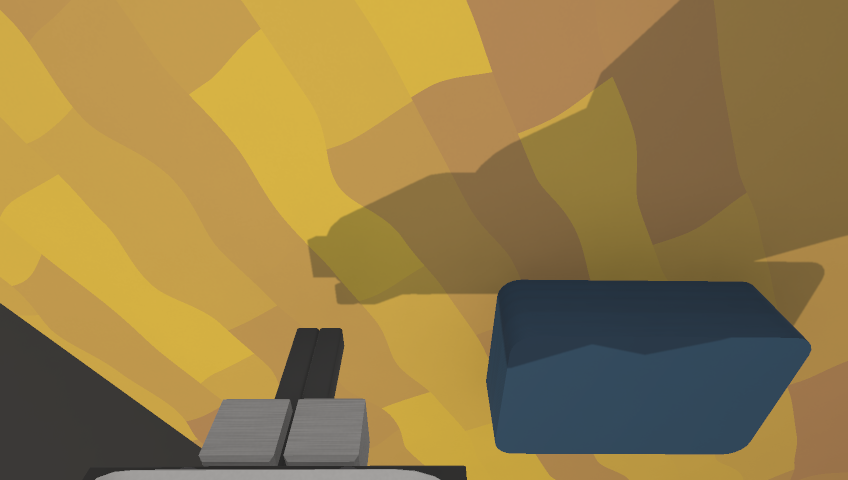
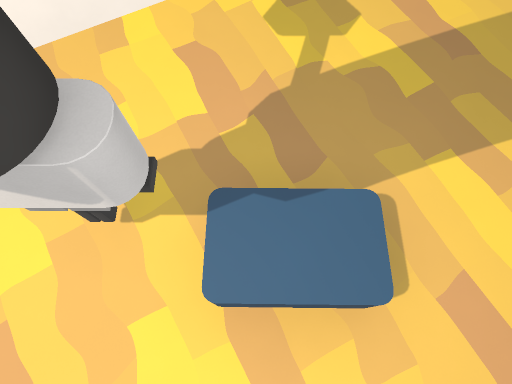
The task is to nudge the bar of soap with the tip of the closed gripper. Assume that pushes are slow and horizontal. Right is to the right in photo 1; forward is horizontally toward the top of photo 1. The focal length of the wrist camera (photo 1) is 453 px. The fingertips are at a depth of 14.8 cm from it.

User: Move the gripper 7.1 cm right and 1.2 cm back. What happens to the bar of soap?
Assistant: It slides along with almost no turn.
